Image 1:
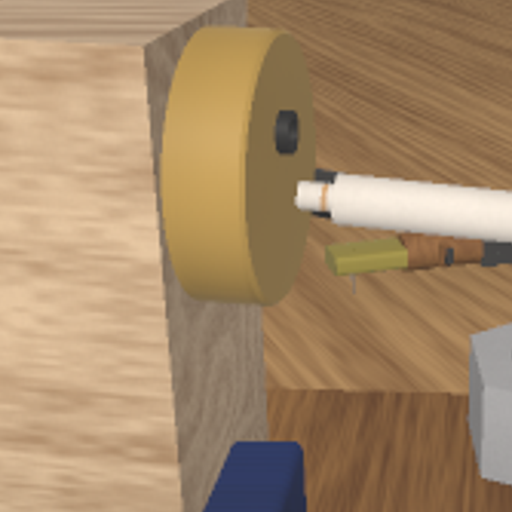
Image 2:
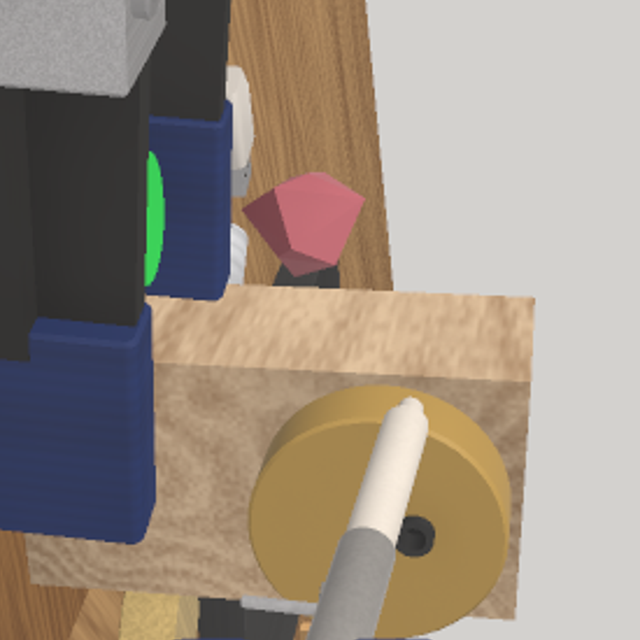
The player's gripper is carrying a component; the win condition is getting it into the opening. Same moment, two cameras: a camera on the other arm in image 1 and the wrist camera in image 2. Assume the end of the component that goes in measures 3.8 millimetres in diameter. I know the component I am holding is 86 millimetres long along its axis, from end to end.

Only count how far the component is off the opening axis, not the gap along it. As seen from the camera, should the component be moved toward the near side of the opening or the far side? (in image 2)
far

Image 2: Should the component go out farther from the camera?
Yes

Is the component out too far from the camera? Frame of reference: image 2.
No

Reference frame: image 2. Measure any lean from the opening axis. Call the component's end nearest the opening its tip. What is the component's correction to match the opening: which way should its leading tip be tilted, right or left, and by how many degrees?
Left, 3 degrees

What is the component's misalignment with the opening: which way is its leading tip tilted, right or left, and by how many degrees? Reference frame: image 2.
Right, 3 degrees

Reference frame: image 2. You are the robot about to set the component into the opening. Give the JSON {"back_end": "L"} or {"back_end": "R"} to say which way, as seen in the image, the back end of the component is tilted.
{"back_end": "L"}

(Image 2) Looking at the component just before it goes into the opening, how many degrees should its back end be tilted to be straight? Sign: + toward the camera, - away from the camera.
+4°

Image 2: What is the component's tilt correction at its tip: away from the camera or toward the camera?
The tip needs 4° away from the camera.

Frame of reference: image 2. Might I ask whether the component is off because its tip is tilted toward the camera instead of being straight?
Yes
